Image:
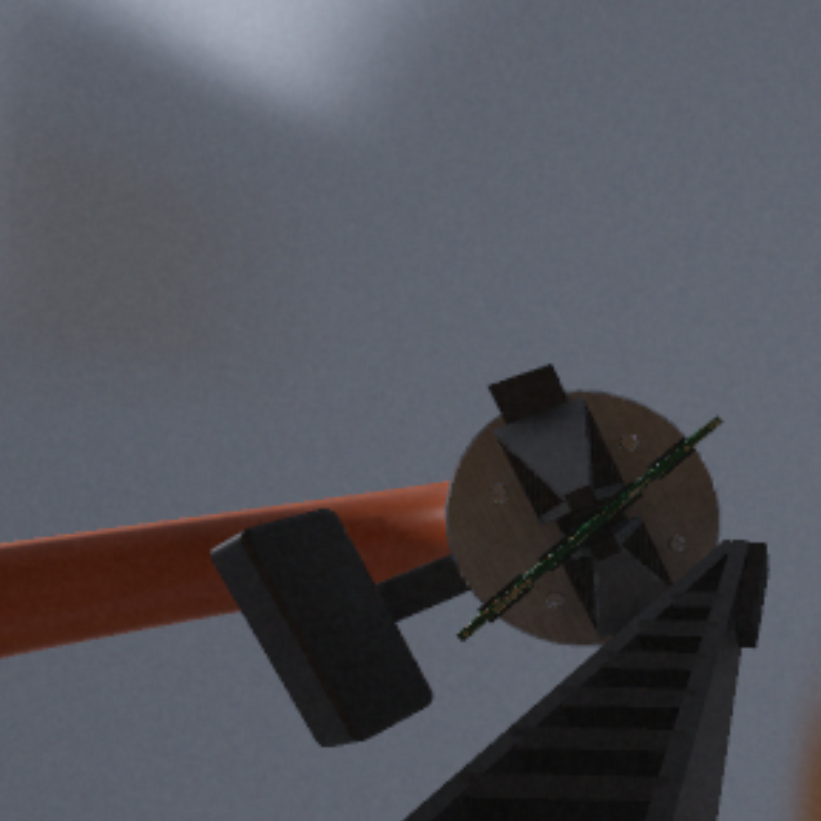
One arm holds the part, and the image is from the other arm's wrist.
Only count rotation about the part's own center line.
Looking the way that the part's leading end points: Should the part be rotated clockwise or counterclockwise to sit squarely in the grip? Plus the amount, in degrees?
counterclockwise, 17°
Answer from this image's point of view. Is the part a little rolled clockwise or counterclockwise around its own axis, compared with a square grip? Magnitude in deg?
counterclockwise, 17°
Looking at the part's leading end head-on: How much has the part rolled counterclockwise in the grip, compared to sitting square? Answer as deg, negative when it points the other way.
17
